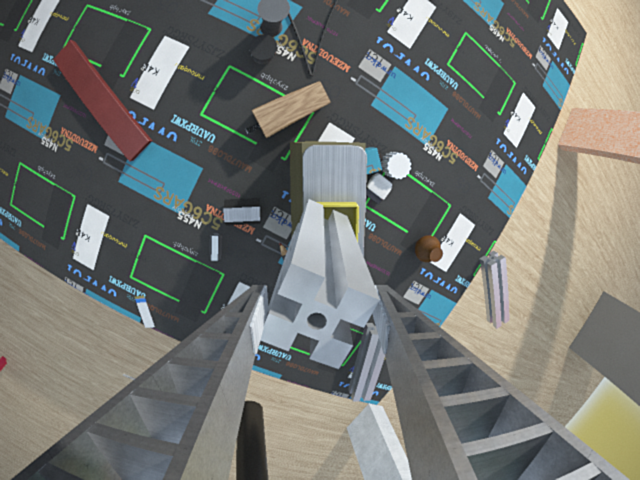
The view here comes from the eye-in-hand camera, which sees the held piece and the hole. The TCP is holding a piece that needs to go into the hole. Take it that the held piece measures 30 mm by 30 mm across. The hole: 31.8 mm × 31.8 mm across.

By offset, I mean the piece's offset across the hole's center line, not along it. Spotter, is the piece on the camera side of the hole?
Yes
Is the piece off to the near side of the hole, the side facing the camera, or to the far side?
near
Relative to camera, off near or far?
Near
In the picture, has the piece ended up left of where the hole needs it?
Yes
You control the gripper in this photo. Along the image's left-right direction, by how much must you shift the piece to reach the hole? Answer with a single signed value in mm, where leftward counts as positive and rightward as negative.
-11 mm
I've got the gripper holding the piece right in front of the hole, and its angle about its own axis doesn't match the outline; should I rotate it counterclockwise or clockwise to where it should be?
Rotate it 24° counterclockwise.
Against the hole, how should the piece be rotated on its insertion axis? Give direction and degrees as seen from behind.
Anticlockwise 24°
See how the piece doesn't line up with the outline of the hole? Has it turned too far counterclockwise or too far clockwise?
clockwise
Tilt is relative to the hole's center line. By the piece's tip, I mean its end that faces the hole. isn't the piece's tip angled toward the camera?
no
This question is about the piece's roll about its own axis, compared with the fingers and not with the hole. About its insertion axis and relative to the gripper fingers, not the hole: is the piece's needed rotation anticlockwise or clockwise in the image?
anticlockwise
